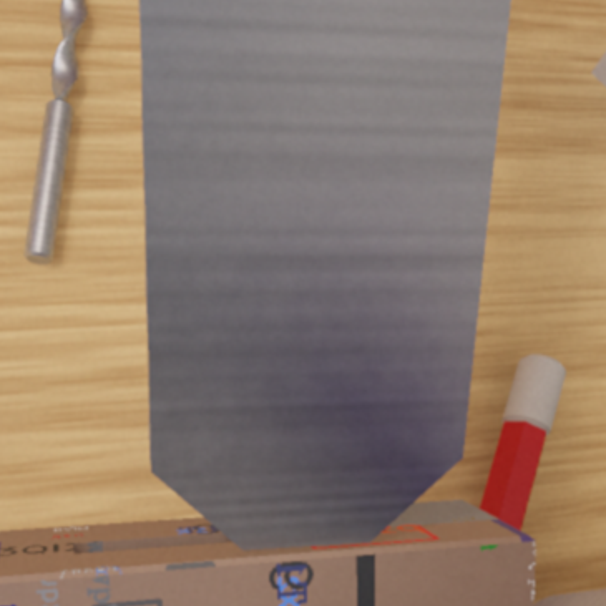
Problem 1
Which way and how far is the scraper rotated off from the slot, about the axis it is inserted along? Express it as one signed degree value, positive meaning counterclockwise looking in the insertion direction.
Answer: -2°
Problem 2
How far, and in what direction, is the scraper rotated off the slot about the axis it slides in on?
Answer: 2 degrees clockwise
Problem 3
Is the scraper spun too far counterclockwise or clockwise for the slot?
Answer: Clockwise
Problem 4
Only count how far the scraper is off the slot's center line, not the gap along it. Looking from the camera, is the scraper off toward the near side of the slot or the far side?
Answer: Near side
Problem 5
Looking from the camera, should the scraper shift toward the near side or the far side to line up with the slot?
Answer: Far side
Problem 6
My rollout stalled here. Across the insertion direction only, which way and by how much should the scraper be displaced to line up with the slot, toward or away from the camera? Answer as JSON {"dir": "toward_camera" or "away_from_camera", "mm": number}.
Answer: {"dir": "away_from_camera", "mm": 5.0}
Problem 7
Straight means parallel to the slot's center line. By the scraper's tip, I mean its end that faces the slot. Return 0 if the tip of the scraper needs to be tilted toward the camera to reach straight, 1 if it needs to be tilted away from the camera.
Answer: 0
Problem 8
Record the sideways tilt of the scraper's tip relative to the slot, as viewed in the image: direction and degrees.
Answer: Left, 2°
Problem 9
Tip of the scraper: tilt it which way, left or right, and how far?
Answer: 2° to the right
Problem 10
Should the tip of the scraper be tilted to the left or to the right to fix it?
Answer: The tip should be tilted to the right.
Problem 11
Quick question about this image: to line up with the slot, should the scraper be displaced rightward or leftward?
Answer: It should be displaced leftward.
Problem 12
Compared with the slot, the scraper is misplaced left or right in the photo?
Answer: Right
